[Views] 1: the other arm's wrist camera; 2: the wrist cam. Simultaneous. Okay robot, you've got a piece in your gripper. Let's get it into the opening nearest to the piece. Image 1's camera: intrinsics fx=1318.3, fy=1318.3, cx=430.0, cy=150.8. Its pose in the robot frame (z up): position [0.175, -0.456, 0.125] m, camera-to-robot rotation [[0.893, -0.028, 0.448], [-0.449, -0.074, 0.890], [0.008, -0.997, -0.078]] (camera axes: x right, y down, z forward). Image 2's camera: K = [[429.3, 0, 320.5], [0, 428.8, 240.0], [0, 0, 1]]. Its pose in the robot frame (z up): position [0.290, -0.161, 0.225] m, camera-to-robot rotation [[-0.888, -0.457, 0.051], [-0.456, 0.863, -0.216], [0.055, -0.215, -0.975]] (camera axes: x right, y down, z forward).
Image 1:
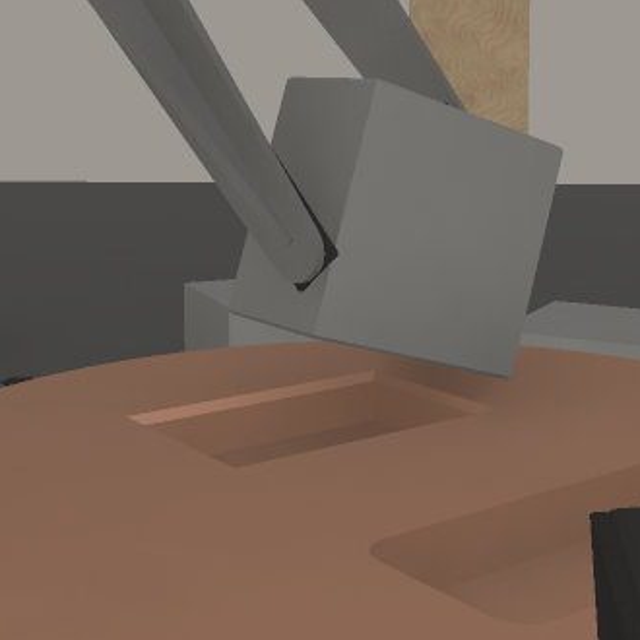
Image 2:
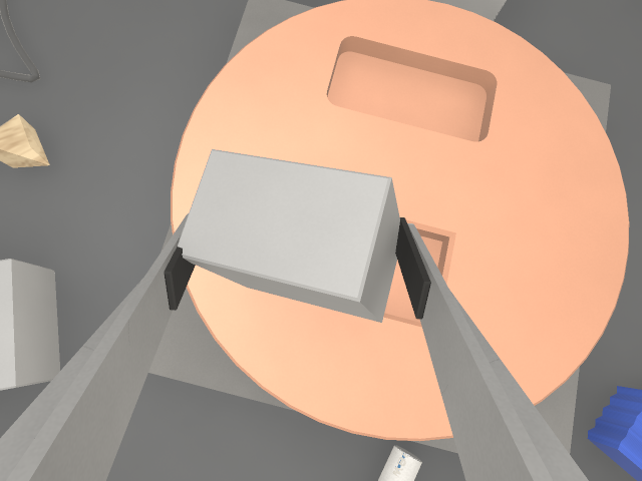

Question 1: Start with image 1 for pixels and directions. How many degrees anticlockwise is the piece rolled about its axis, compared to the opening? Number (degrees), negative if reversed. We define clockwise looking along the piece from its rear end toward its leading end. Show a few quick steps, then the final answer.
Across its leading end, its midline runs from (270, 325) to (459, 366)
Matched to the opening, that would run from (272, 326) to (458, 365)
So it's rolled about 1° clockwise
Answer: -1
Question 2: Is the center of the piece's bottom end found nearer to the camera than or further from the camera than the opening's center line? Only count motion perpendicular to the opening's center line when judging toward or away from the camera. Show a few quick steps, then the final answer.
Image 1: leading end at (370, 347), opening at (314, 412)
Image 2: leading end at (323, 262), opening at (373, 261)
Let g be the gap along the axis, d the offset away from image 1's camera, and s the offset to the right in image 1
s ≈ 12.1 mm
In image 1 it looks 14.2 mm out along the axis: 0.96 g + 0.27 d - 0.01 s = 14.2
In image 2 it looks -14.2 mm out along the axis: 0.24 g - 0.97 d + 0.06 s = -14.2
Solving: g = 9.9 mm, d = 17.8 mm
Answer: Further
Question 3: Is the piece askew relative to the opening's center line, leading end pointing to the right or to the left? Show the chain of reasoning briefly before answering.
Leading end at (370, 347)
50 mm back along its center line: (423, 131)
If it were straight, that would be at (371, 123)
The difference has a component of 53.2 px to the right
At about 4.46 px/mm, that's 53.2 / 4.46 = 11.9 mm
Its rear end leans asin(11.9 / 50) = 14° that way, so its leading end points to the left
Answer: Left
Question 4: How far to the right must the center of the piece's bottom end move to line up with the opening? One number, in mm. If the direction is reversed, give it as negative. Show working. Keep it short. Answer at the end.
Leading end at (370, 347), opening at (314, 412)
Gap along the axis ≈ 9.8 mm
Pushed straight in, it lands at (370, 390)
Its miss has a component of 56.0 px to the right
Scale that way ≈ 4.62 px/mm
Offset = 56.0 / 4.62 = 12.1 mm
Answer: -12.1
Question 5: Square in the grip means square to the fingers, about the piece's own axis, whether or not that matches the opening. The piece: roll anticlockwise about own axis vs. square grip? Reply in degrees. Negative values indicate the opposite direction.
-14
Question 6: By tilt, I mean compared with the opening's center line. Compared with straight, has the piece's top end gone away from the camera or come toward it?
Away
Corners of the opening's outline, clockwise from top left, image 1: (139, 417), (373, 372), (483, 408), (238, 463)
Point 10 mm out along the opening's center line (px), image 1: (314, 365)
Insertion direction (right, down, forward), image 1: [-0.01, 1.00, 0.08]
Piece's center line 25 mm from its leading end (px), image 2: (306, 245)
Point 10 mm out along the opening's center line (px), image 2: (377, 257)
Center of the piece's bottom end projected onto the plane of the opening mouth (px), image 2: (321, 266)
